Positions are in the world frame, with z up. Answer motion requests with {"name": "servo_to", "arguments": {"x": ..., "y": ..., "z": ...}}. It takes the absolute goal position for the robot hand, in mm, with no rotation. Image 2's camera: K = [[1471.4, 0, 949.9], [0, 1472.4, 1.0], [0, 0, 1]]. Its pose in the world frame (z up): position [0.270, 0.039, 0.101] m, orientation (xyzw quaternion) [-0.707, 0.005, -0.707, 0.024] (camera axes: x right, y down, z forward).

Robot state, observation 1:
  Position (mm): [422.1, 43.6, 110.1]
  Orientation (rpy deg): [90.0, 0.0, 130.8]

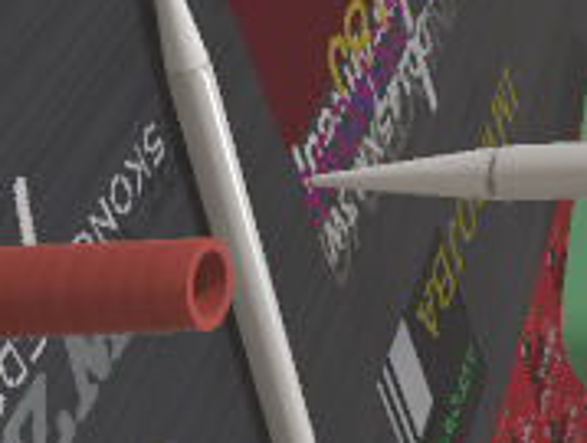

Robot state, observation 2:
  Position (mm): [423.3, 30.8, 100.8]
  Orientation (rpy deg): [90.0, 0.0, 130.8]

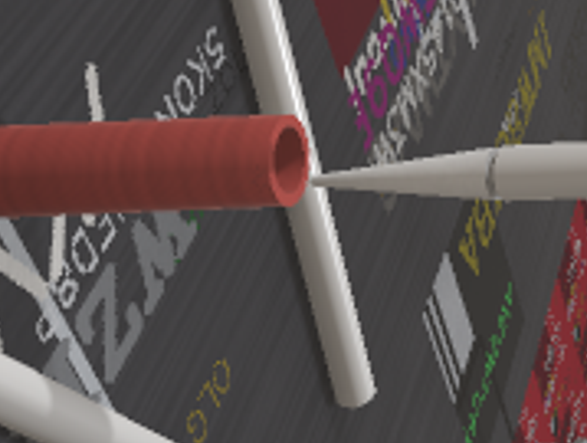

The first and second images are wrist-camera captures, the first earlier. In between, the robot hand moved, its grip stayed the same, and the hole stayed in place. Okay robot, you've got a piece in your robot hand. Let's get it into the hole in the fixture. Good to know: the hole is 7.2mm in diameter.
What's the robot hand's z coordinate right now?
100.8
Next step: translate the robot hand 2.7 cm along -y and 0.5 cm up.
{"name": "servo_to", "arguments": {"x": 423.3, "y": 3.8, "z": 105.8}}
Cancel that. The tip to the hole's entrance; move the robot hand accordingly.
{"name": "servo_to", "arguments": {"x": 421.0, "y": 33.3, "z": 99.4}}
